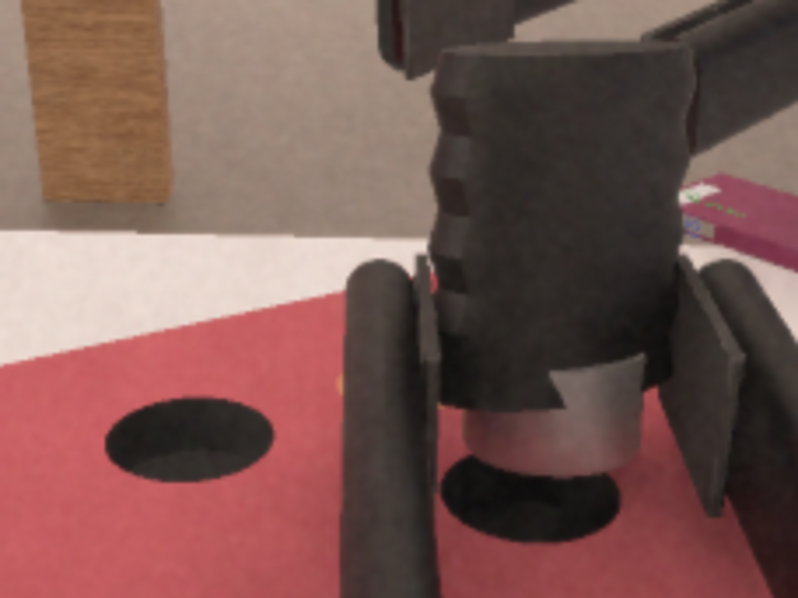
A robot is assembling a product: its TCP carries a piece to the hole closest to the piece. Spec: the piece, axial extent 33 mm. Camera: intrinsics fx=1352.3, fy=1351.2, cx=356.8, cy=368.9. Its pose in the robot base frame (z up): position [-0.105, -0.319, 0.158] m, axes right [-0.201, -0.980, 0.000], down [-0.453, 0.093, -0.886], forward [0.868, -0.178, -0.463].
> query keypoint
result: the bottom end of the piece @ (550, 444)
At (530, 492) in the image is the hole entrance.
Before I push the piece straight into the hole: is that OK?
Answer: Not yet. Tilt the piece's back end 9.7 deg toward the camera, pivoting on its leading end. Move the piece 1.4 mm left and 2.4 mm toward the camera. Then guide it straight in.
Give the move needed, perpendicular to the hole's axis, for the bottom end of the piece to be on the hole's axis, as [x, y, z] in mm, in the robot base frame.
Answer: [-1.7, 2.1, 0.0]
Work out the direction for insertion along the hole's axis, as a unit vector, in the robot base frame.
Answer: [0.00, 0.00, -1.00]
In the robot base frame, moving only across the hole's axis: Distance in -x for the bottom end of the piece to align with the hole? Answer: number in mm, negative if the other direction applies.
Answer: 1.7
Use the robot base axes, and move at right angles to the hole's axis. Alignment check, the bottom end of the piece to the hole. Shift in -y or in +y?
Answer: +y
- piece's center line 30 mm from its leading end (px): (566, 90)
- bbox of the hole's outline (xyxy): [439, 445, 621, 543]
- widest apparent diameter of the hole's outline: 183 px
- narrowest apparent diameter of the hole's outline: 97 px
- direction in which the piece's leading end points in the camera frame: [0.00, 0.95, 0.30]
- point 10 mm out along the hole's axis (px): (537, 389)
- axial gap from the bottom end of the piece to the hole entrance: 3.5 mm
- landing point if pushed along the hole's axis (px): (547, 478)
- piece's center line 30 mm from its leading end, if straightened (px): (576, 103)
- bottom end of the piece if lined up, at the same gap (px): (532, 457)
